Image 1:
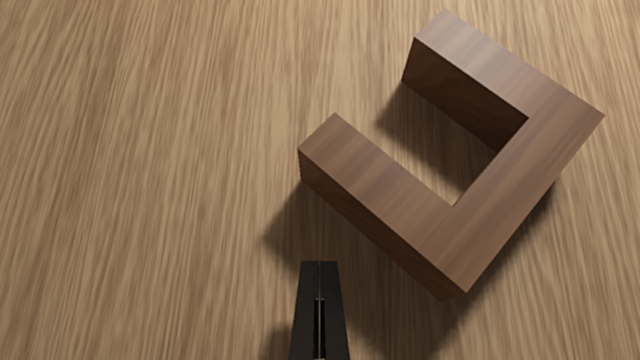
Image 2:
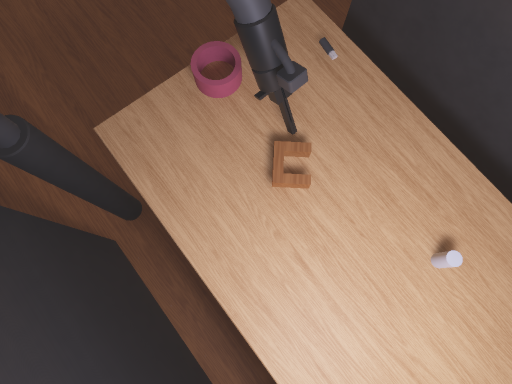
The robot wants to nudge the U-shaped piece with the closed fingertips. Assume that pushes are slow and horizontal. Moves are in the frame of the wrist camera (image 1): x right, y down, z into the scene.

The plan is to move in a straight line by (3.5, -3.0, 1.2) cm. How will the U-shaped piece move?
It slides along with almost no turn.

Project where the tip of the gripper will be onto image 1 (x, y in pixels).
(417, 193)

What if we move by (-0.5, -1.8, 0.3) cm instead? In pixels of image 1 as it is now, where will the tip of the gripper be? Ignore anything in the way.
(303, 227)

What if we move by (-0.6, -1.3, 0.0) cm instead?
(301, 245)
